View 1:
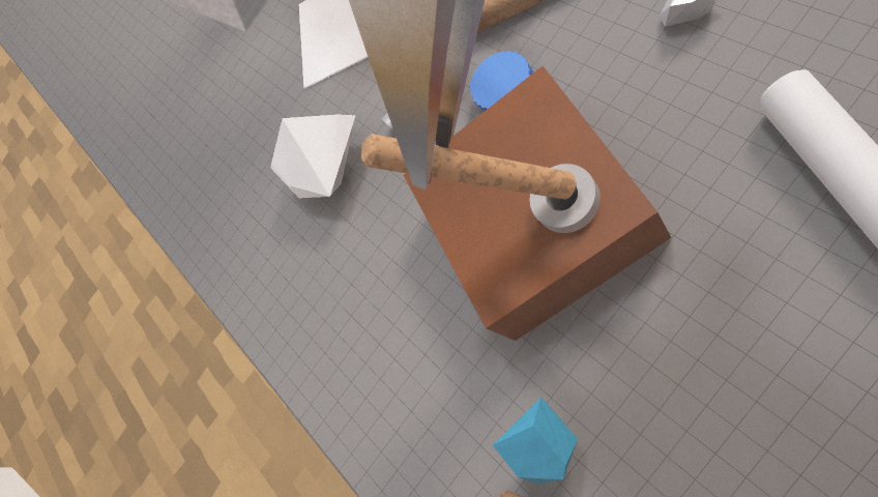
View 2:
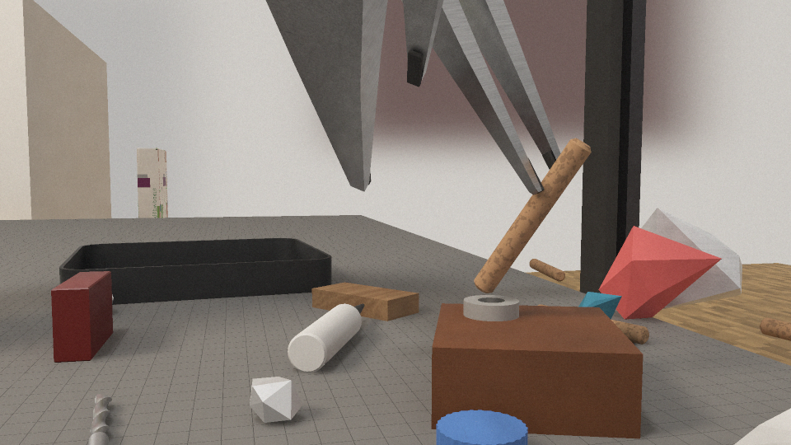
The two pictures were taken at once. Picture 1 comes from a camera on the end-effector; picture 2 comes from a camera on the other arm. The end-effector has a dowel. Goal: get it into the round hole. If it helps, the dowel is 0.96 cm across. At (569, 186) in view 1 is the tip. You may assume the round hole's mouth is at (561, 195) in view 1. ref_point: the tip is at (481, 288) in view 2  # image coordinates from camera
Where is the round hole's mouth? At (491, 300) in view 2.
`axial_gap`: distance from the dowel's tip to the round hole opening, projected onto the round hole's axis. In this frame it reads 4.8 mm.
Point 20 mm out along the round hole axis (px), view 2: (491, 254)
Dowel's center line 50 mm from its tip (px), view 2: (546, 194)
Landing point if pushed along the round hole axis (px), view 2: (481, 299)
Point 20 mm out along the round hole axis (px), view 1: (543, 173)
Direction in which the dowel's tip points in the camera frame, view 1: [0.88, 0.09, 0.46]
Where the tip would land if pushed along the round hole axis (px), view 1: (573, 190)
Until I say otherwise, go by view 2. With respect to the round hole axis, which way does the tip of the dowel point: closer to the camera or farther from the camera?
Farther
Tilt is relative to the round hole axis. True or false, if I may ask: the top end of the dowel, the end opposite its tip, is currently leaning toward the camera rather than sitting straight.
True
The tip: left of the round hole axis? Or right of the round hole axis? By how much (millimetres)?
Left, 4 mm
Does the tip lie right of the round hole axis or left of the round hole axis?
Left
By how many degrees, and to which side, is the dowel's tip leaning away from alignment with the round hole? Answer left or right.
32 degrees, left
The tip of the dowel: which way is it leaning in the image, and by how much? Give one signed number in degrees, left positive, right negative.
32°
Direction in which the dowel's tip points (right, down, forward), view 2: [-0.49, 0.80, 0.33]
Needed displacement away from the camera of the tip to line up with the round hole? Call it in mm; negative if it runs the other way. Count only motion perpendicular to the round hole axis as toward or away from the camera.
-1
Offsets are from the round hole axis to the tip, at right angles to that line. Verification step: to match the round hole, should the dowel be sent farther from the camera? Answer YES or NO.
NO
